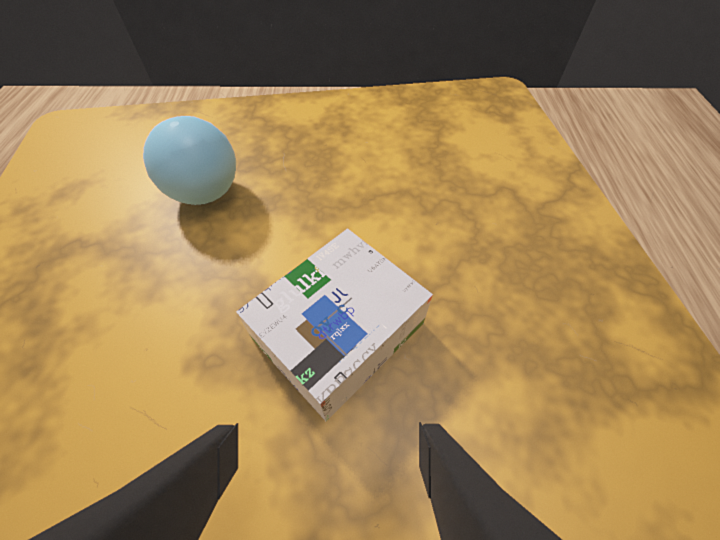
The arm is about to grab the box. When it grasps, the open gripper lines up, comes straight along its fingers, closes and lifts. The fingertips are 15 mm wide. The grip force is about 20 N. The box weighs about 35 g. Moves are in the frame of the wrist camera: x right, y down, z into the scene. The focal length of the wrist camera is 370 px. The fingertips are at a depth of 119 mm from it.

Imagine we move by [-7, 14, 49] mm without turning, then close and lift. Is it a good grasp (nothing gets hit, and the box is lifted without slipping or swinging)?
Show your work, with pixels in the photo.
Open fingertips: [259, 423] and [386, 423]
Their height above the table: 9 mm
Way in: clear.
The fingers overlap it by 5 mm from their tips.
They meet a corner or a slope.
That's too steep for friction to hold.
Answer: No.
